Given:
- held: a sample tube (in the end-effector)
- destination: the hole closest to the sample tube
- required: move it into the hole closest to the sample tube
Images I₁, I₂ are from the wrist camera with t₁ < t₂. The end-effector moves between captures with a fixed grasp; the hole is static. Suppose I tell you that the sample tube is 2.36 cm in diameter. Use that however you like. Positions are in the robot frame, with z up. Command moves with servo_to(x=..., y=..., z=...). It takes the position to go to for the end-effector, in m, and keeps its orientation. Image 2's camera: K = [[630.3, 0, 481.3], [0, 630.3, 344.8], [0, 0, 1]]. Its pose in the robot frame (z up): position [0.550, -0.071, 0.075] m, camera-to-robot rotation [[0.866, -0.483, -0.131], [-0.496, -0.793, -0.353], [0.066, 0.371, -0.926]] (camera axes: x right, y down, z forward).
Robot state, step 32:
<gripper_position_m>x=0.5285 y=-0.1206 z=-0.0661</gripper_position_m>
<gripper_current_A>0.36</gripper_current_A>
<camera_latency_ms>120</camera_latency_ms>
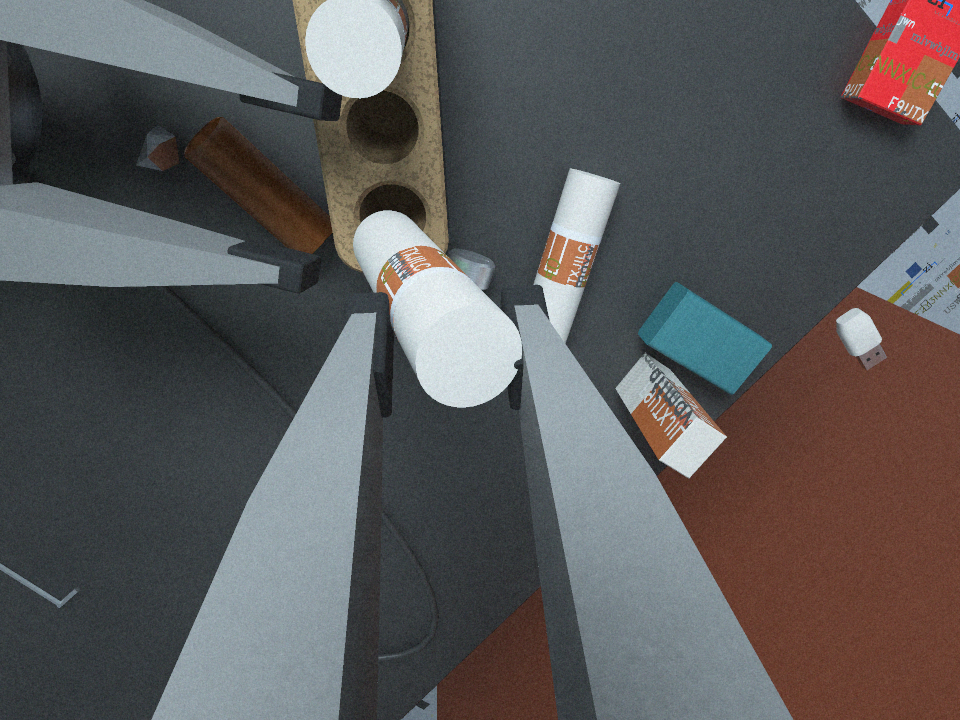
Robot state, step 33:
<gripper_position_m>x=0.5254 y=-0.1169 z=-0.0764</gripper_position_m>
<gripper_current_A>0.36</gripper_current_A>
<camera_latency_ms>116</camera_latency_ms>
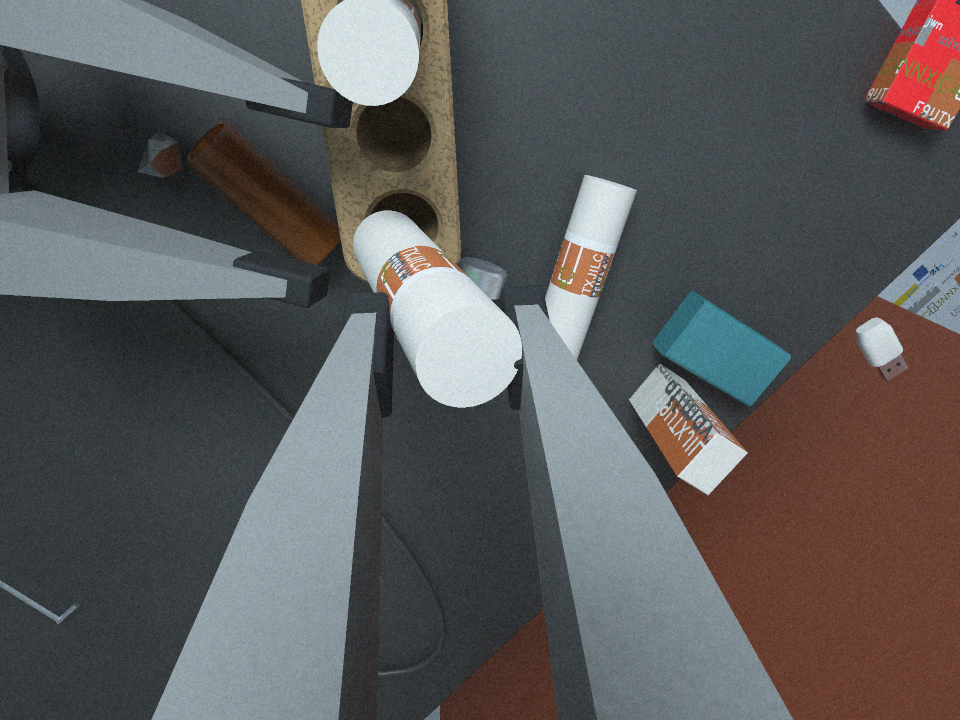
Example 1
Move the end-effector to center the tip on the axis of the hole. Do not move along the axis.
servo_to(x=0.5304, y=-0.1190, z=-0.0763)

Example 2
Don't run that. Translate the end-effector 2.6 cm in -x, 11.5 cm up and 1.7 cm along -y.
servo_to(x=0.4994, y=-0.1339, z=0.0386)

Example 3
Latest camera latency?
116 ms
